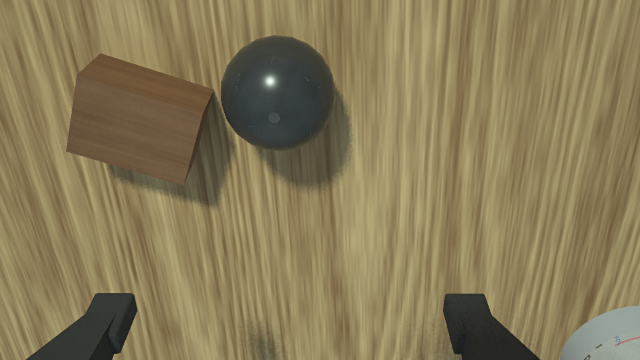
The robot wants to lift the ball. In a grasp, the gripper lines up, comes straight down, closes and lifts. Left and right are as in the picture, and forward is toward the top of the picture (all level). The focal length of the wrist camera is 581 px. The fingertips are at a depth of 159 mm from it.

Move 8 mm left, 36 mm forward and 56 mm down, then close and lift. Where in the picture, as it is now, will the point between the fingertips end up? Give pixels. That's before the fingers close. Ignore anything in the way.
[271, 100]

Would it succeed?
No.
